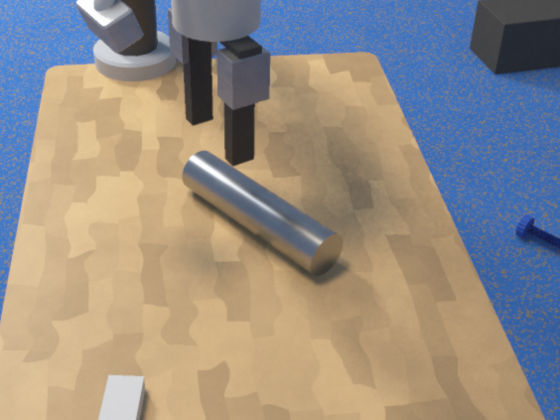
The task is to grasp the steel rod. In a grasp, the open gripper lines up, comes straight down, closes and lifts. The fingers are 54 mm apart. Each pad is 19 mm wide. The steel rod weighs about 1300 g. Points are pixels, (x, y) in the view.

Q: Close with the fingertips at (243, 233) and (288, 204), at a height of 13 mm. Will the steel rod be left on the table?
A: No
